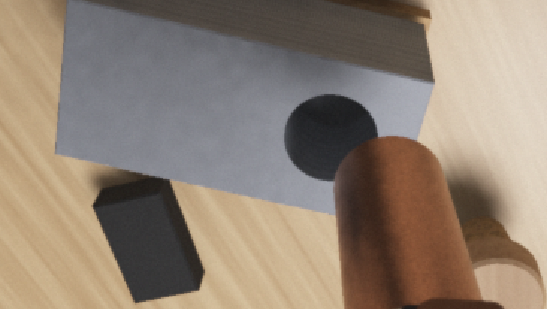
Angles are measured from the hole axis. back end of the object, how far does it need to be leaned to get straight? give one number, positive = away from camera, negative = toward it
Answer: -2.1°
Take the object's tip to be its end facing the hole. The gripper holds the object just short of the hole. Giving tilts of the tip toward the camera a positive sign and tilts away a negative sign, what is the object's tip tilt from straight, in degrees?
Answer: +2.1°
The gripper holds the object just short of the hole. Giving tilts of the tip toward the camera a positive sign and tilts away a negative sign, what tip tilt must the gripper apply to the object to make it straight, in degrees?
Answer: -2.1°
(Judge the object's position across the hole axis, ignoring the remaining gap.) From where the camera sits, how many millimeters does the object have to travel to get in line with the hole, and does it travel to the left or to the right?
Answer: 10.8 mm, to the left
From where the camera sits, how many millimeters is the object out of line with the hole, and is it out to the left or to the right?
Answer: 10.8 mm, to the right
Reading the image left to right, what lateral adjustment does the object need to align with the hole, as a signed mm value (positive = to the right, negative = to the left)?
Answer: -10.8 mm
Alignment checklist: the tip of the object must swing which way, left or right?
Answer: right
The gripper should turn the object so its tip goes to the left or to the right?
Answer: So the tip goes to the right.
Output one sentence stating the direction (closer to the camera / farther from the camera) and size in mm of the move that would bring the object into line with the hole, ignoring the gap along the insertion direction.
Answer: Move it 6.7 mm farther from the camera.
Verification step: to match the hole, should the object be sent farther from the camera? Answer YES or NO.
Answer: YES
